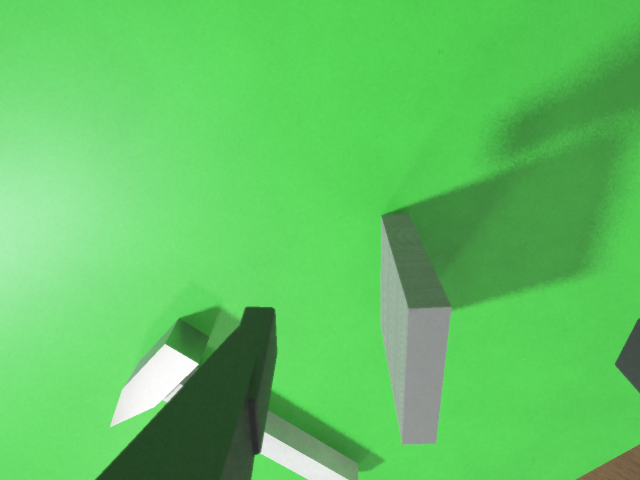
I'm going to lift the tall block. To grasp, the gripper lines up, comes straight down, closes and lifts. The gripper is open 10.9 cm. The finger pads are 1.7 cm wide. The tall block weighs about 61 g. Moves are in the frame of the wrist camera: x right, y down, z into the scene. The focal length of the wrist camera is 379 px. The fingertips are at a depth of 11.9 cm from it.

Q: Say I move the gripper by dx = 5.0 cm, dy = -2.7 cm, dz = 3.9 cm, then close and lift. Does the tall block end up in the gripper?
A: No
